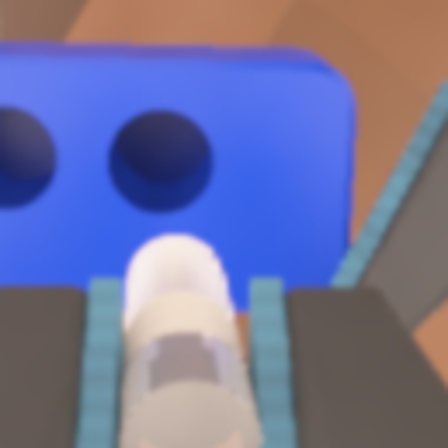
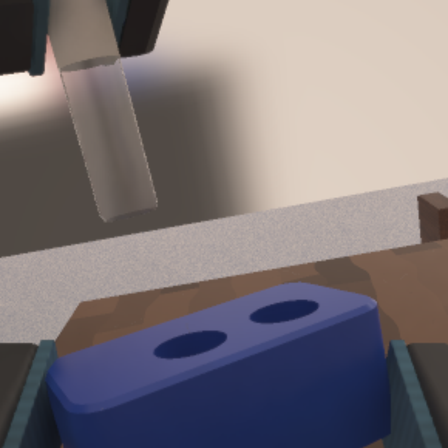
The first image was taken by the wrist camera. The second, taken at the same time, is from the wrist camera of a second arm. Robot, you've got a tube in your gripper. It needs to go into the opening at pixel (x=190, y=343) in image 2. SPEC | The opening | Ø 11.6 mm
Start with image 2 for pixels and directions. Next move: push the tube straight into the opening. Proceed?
No. Shift the tube 4.3 mm right and 7.2 mm to the near side. Then slide it straight in.

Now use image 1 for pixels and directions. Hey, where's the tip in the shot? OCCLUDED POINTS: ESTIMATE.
[175, 280]

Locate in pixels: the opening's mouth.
[160, 162]

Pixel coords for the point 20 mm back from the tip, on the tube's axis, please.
[180, 338]

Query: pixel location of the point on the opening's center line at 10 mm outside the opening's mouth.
[158, 177]

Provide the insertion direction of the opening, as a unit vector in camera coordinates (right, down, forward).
[0.02, -0.17, 0.99]

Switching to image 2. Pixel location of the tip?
[130, 214]

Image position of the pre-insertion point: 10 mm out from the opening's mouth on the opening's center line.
[175, 281]

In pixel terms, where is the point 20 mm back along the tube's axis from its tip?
[94, 83]

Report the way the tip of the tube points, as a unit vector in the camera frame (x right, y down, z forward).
[0.23, 0.94, 0.24]

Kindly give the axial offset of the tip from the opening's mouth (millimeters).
20.4

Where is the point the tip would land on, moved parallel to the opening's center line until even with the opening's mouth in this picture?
[160, 337]

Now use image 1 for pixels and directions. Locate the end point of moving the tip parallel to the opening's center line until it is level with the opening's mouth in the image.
[176, 236]

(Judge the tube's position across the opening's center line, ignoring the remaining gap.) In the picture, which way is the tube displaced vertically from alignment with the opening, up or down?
Down

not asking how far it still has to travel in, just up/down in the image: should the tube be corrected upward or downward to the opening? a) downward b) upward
b
